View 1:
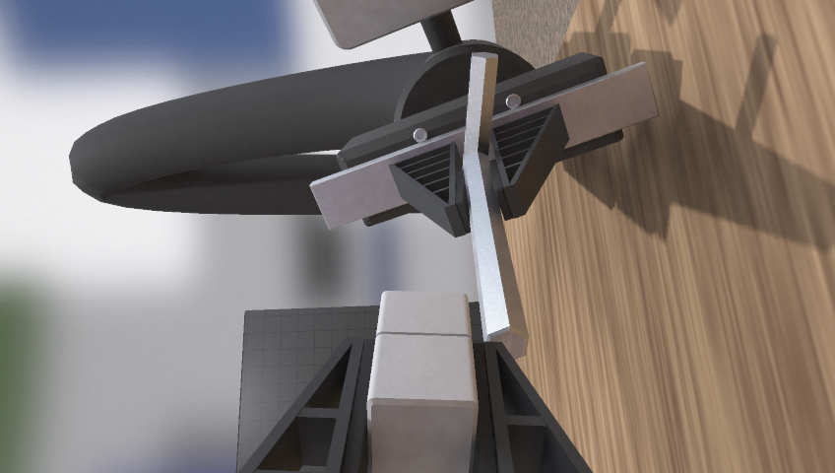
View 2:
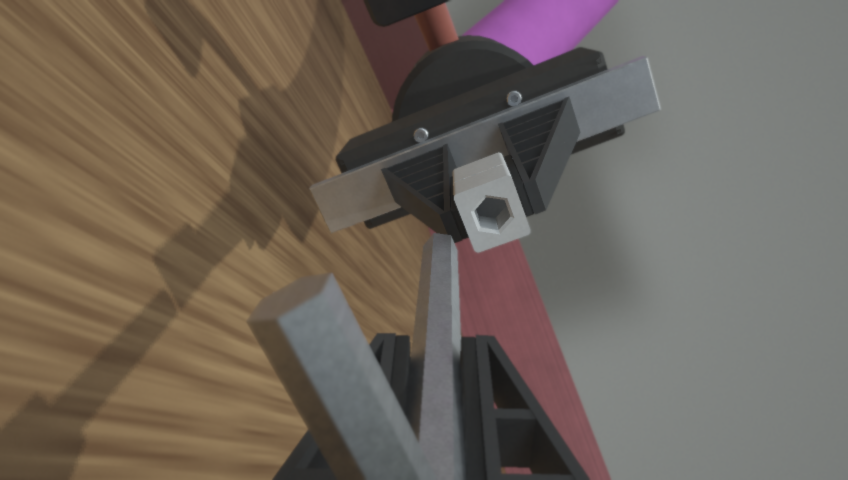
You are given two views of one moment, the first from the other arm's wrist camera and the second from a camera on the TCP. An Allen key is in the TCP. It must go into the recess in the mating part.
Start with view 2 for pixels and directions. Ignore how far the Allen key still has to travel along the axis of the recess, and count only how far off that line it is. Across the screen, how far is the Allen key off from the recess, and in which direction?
12.5 mm to the left

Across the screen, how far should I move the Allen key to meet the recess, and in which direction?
12.5 mm to the right

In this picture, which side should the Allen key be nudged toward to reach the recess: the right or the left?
It should be nudged toward the right.

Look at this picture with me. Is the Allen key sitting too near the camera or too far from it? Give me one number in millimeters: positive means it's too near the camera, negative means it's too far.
-6.4 mm
